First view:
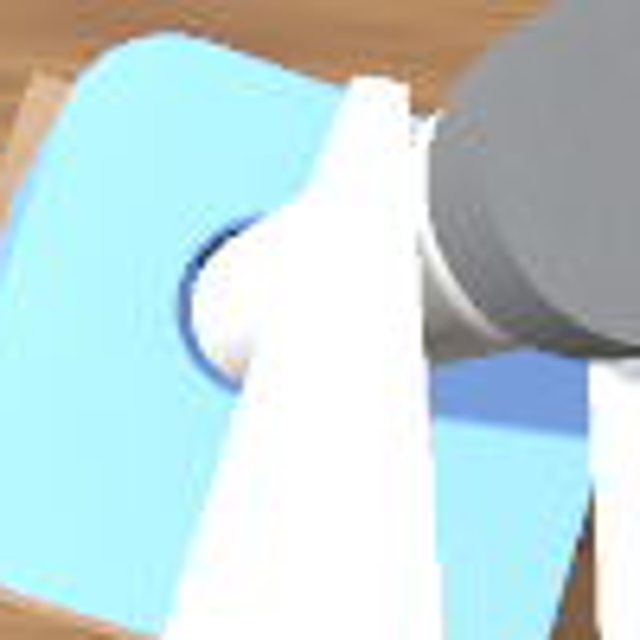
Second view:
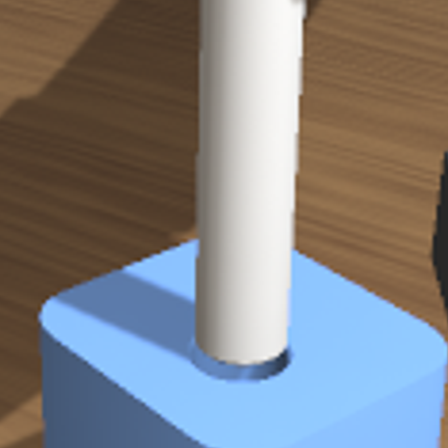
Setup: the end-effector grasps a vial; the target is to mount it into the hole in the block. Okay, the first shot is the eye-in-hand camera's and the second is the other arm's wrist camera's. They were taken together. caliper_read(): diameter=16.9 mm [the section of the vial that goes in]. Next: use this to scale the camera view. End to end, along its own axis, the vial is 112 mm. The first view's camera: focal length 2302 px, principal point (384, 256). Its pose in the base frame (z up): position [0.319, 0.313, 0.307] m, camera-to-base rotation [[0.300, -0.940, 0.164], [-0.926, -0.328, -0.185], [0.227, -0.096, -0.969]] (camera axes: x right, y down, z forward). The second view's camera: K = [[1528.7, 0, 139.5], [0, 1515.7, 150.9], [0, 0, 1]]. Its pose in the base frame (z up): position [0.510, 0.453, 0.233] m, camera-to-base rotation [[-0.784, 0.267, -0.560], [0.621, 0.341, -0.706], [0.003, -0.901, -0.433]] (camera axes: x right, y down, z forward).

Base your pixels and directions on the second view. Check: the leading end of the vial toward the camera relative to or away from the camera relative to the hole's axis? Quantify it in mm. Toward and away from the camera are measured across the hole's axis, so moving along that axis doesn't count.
Away, 0.3 mm
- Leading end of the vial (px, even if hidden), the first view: (274, 311)
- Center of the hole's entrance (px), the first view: (271, 309)
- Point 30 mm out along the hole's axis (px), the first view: (332, 283)
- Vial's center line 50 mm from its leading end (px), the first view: (391, 265)
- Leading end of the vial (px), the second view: (240, 342)
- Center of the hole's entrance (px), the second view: (239, 352)
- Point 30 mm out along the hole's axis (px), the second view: (244, 208)
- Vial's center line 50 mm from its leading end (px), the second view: (249, 93)
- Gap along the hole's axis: 1.9 mm
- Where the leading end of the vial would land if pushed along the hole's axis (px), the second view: (240, 351)
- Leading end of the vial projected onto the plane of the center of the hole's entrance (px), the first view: (271, 312)
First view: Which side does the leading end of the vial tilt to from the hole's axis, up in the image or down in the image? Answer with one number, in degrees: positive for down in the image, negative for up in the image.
0
